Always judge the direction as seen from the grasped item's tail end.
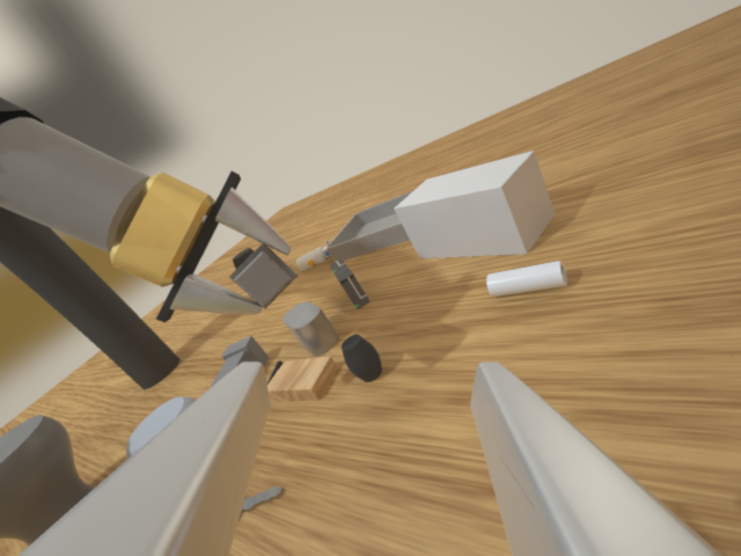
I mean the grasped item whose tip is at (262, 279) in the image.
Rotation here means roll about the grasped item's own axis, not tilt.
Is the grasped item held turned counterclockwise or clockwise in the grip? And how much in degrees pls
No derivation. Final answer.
18 degrees counterclockwise
